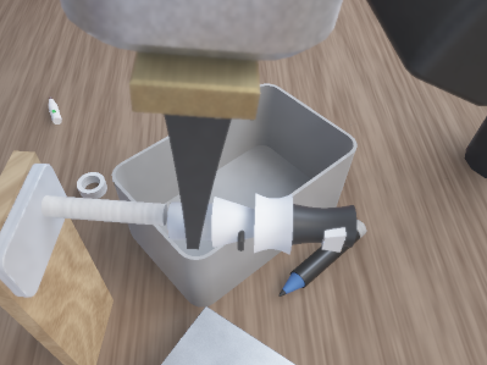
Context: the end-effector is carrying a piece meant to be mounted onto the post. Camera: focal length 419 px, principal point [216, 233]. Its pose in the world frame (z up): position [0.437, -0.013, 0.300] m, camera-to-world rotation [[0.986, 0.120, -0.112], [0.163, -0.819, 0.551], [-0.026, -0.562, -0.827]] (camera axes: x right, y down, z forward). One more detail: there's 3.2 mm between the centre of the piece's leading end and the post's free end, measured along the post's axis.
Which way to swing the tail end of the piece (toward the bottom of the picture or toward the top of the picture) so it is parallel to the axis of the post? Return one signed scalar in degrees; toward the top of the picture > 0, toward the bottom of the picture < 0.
-2
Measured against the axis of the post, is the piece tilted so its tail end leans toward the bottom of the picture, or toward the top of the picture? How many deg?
Up, 2°
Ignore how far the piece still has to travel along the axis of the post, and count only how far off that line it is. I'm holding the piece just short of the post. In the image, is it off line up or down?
down
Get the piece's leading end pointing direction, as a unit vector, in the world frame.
[-1.00, -0.08, -0.04]
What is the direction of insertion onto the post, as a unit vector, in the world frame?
[-1.00, -0.05, 0.00]
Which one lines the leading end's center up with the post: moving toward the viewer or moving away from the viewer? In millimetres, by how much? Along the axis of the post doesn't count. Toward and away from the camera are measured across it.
Can't tell exactly from this view: probably between 8 mm toward and 4 mm away. A closer look or another angle would help.
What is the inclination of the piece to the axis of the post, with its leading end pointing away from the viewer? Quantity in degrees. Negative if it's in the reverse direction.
+1
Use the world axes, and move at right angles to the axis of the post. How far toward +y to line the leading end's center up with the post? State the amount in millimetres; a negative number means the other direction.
+3
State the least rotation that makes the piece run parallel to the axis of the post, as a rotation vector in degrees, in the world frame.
[0, 2, -2]
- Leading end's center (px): [171, 220]
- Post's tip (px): [165, 214]
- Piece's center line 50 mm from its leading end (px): [281, 224]
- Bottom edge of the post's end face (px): [164, 225]
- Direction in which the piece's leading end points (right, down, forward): [-0.99, -0.03, 0.10]
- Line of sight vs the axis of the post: 78°
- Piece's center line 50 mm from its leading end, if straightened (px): [281, 229]
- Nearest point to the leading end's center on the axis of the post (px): [172, 215]
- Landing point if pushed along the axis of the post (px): [164, 220]
